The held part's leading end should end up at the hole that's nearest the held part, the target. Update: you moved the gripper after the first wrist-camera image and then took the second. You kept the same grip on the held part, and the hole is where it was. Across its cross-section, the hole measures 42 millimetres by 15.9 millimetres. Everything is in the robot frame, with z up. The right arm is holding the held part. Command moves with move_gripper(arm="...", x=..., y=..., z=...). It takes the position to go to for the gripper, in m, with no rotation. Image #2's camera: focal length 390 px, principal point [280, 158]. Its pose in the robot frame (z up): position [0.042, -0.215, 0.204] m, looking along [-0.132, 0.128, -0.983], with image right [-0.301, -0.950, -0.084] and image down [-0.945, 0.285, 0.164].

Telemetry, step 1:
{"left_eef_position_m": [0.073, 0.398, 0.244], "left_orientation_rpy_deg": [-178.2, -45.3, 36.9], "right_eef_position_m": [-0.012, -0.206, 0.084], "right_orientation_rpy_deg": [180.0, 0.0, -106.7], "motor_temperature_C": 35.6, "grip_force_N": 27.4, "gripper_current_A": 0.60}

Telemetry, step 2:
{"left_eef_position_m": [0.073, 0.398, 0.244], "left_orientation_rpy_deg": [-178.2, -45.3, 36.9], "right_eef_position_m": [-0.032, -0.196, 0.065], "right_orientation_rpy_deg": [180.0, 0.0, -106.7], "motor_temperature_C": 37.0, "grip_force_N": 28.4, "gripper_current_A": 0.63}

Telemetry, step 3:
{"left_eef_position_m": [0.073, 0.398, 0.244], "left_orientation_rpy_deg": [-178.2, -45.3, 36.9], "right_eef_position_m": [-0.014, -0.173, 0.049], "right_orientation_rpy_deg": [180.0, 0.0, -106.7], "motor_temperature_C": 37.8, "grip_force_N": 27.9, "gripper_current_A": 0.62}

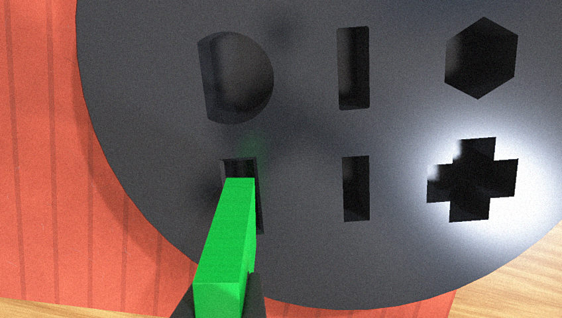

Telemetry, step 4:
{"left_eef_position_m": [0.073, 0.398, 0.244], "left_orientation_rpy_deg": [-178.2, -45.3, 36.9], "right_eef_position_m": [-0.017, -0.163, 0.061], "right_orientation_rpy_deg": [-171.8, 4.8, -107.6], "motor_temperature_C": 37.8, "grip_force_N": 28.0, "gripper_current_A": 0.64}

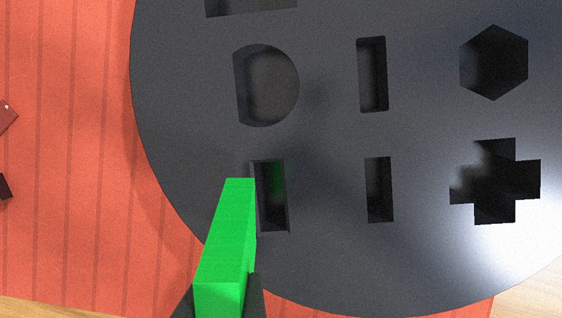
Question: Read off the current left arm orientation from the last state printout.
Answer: [-178.2, -45.3, 36.9]
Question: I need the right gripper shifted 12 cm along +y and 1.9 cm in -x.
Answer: move_gripper(arm="right", x=-0.036, y=-0.043, z=0.061)
